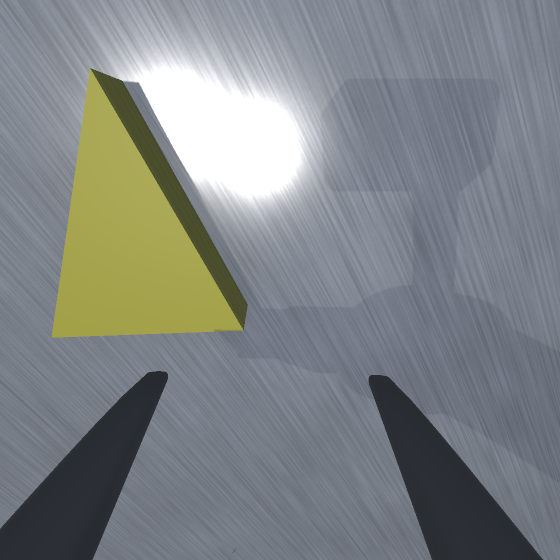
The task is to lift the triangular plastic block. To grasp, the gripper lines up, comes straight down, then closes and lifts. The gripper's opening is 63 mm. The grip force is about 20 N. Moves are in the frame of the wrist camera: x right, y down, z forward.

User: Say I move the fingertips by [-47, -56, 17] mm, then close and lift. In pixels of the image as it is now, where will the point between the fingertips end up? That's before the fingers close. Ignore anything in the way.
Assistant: [141, 211]

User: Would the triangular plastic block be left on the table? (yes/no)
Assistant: no
